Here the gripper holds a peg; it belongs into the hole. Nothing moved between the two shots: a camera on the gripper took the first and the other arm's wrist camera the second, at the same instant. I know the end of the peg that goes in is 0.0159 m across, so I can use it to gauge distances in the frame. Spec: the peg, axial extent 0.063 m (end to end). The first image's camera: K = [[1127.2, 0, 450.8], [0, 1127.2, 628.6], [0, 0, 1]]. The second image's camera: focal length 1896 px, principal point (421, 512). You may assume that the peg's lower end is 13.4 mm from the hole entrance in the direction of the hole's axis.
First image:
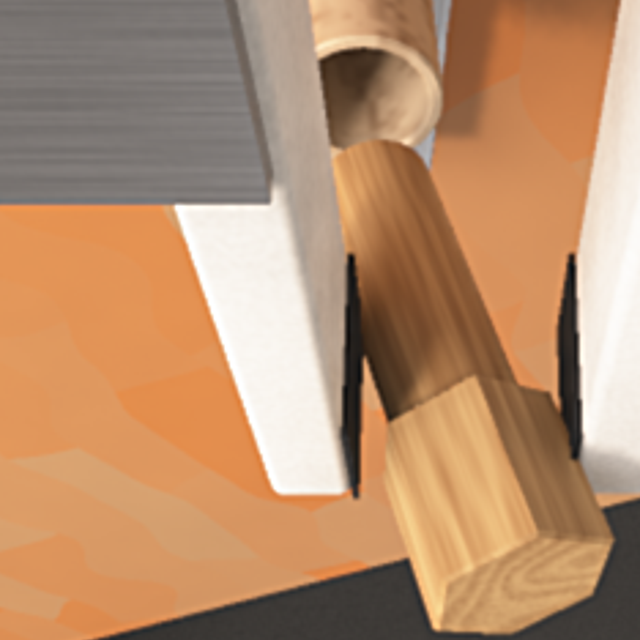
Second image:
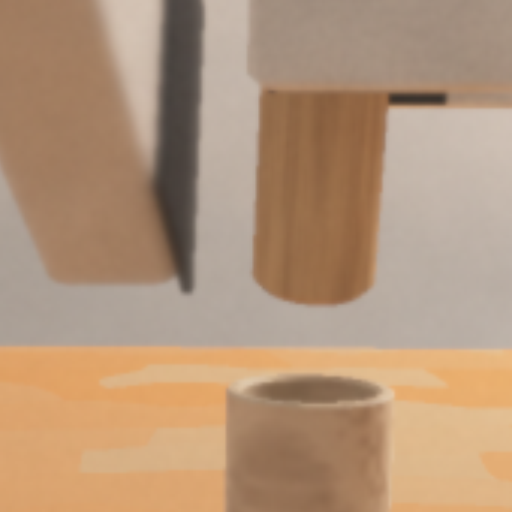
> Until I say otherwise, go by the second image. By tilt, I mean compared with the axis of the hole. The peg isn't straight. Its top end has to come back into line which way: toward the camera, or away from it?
away
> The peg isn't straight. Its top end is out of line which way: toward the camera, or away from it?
toward
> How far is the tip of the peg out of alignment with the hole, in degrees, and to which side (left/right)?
2 degrees, left
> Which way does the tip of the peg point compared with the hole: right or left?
Left
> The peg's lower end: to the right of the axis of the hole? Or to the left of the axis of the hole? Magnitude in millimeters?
0.0 mm
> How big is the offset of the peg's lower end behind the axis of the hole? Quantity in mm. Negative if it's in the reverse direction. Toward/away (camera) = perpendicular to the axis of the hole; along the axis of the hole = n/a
0.0
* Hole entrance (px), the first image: (362, 105)
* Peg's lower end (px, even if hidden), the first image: (368, 184)
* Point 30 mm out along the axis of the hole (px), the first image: (377, 289)
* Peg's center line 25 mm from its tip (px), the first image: (422, 326)
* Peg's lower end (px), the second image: (313, 286)
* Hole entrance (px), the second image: (310, 388)
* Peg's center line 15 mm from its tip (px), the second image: (319, 174)
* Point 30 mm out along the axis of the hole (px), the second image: (315, 156)
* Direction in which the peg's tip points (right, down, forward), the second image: [-0.08, 0.88, 0.46]
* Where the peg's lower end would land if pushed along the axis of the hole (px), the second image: (310, 388)
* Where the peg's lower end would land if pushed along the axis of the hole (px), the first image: (362, 105)
